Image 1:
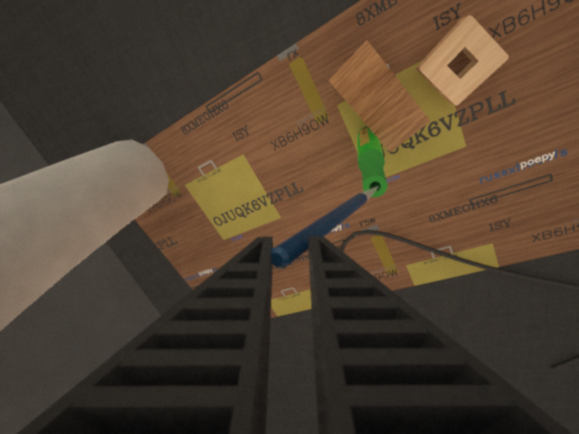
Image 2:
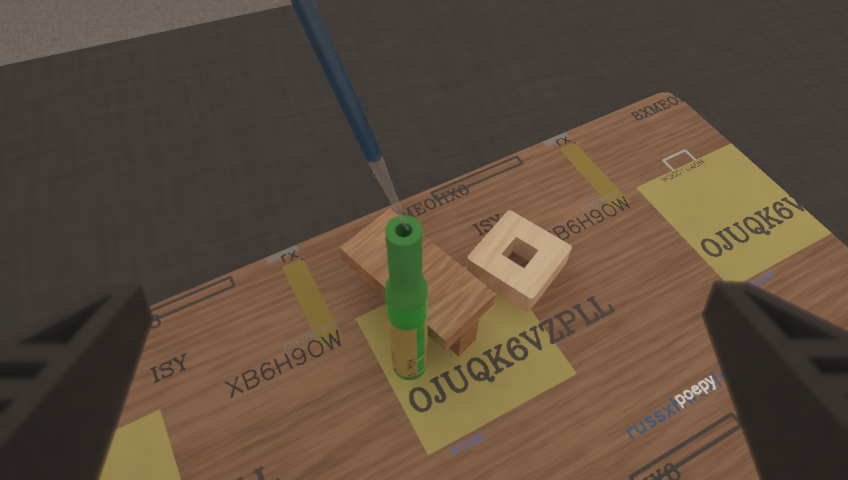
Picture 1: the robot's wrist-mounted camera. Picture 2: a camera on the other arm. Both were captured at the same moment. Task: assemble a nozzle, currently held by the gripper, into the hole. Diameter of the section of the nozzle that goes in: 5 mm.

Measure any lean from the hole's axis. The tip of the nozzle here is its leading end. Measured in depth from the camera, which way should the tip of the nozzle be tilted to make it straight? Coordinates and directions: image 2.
Away from the camera
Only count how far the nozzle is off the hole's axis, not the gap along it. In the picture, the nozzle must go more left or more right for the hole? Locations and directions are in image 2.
More left
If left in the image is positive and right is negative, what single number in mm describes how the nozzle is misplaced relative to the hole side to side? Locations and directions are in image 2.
-1.3 mm
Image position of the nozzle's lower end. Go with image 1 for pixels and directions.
(377, 187)
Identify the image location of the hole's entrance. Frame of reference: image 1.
(375, 186)
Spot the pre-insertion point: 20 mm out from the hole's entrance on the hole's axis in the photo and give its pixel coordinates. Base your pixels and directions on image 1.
(377, 202)
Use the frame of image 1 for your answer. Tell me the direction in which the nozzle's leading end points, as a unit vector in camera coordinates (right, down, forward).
[0.49, -0.25, 0.84]
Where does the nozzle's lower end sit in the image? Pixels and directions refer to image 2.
(407, 229)
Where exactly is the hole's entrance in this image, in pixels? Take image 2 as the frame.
(403, 230)
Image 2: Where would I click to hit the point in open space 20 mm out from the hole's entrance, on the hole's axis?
(402, 194)
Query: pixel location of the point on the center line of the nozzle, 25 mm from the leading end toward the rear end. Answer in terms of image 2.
(382, 175)
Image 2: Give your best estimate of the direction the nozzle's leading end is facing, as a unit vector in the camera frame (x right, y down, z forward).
[0.31, 0.69, 0.65]
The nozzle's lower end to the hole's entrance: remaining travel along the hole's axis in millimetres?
0.3 mm
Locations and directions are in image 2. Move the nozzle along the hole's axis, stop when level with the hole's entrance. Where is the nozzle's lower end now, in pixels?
(407, 230)
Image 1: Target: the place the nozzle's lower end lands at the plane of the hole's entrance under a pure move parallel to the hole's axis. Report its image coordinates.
(377, 186)
